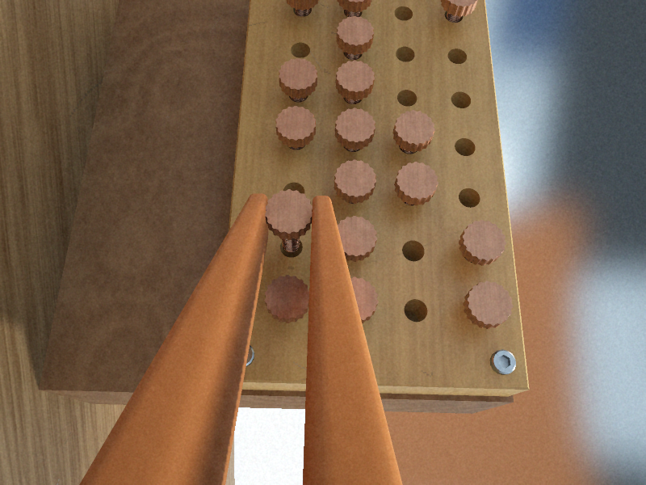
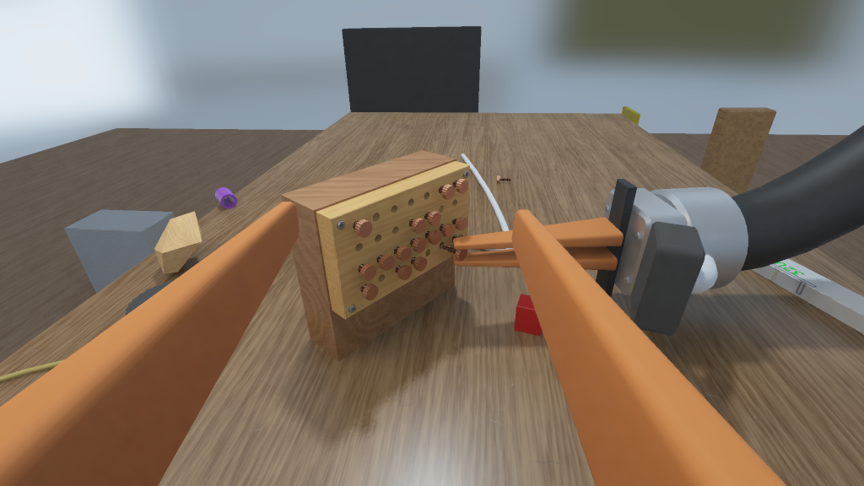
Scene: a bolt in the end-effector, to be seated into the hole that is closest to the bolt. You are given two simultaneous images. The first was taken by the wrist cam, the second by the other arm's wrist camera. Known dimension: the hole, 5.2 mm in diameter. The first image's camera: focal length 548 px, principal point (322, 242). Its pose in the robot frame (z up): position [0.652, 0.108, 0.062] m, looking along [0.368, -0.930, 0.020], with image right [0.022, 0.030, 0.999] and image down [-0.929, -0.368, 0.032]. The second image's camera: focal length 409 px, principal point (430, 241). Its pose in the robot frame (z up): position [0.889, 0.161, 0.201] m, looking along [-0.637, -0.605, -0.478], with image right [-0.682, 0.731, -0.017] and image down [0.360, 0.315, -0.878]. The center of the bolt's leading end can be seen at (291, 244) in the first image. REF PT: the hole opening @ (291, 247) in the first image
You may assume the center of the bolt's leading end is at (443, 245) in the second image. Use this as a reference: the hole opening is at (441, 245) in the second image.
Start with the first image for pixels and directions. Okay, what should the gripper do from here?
It's lined up and straight, so push it straight in.
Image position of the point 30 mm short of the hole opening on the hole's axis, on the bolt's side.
(287, 187)
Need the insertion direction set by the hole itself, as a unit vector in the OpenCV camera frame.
[-0.03, 0.37, 0.93]
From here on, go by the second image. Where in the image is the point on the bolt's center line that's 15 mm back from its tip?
(459, 252)
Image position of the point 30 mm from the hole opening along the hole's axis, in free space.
(474, 259)
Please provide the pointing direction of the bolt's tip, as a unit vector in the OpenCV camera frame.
[-0.73, -0.31, 0.60]
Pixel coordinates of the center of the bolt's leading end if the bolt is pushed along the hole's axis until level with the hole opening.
(441, 245)
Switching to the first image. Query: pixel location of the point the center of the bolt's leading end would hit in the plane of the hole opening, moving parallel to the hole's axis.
(291, 247)
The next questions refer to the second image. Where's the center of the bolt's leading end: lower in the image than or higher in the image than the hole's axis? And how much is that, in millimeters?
0.0 mm
